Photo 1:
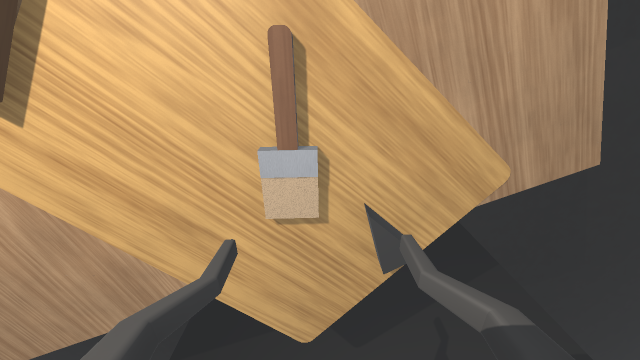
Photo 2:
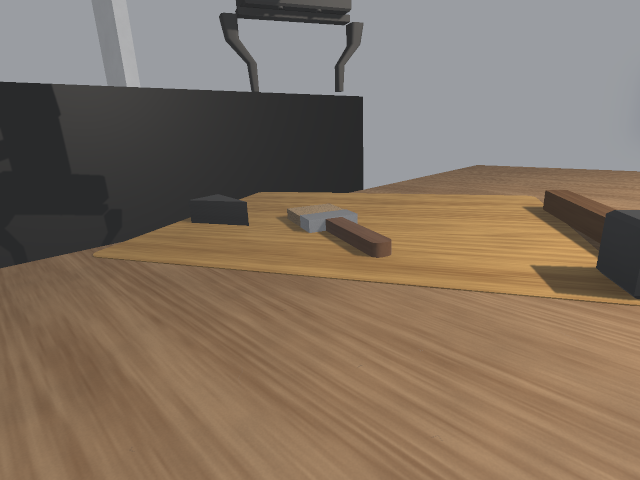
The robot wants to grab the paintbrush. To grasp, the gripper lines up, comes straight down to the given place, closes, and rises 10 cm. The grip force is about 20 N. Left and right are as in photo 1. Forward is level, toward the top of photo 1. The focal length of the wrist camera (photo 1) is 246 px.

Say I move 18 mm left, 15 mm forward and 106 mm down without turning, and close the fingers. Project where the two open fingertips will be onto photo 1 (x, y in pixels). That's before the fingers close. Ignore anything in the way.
(249, 150) and (341, 147)

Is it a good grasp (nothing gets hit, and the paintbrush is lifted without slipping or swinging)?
No.

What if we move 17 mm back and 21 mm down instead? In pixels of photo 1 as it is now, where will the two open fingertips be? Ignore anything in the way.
(251, 248) and (384, 244)

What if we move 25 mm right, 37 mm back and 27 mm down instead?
(297, 267) and (418, 263)

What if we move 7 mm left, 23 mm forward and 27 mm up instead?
(180, 243) and (413, 237)

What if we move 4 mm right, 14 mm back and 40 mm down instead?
(265, 224) and (383, 221)
